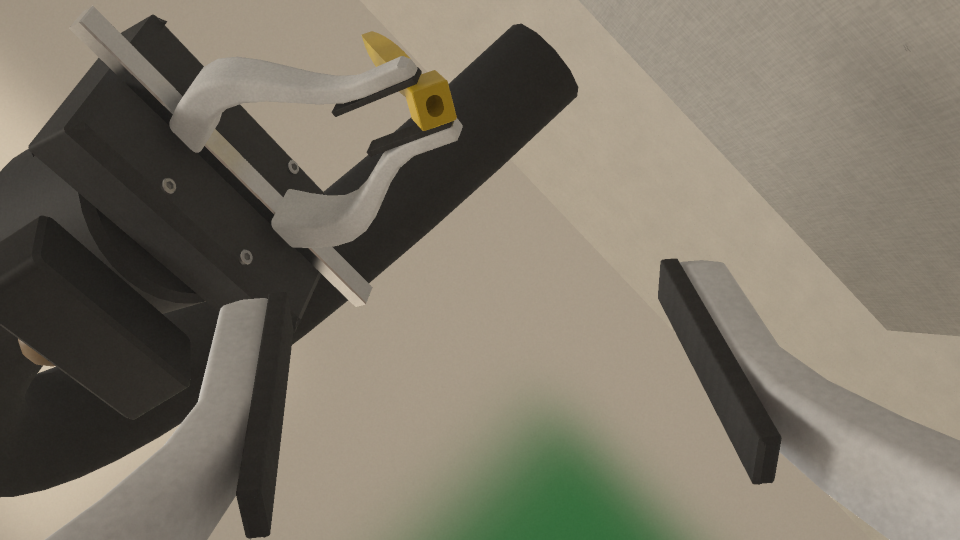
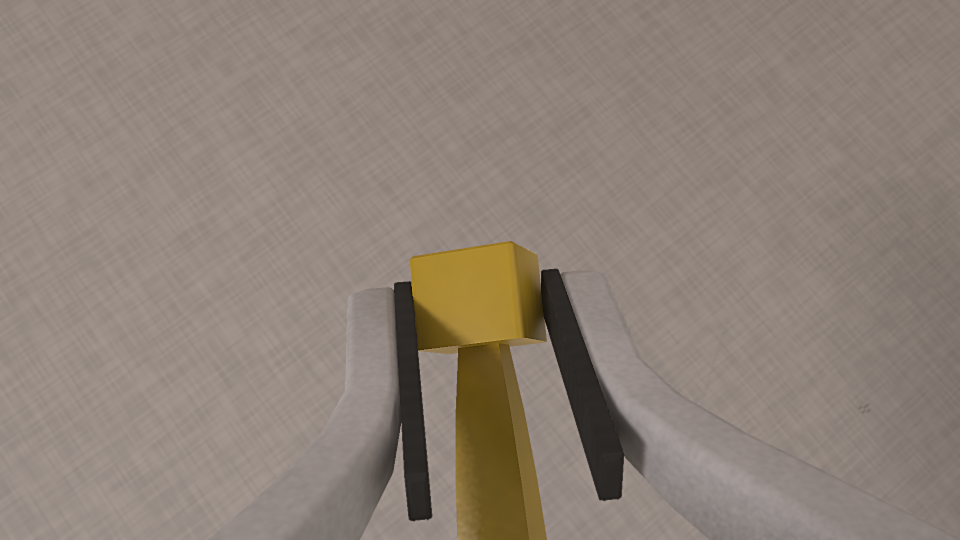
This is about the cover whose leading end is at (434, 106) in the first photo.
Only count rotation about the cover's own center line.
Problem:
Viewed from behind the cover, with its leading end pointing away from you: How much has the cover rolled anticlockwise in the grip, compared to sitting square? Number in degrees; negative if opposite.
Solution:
22
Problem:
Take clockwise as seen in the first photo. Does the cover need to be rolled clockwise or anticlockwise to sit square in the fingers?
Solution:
Anticlockwise
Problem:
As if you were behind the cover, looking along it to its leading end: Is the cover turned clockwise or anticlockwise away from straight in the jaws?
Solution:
Anticlockwise
